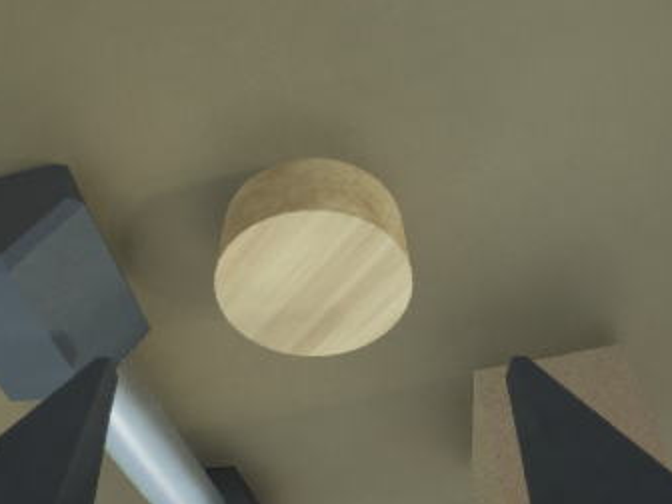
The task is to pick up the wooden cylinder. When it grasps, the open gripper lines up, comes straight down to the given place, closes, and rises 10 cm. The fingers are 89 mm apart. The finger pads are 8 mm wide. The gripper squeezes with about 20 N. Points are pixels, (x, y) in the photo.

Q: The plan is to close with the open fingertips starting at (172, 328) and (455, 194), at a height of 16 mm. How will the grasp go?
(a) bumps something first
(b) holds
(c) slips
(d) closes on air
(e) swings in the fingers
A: b
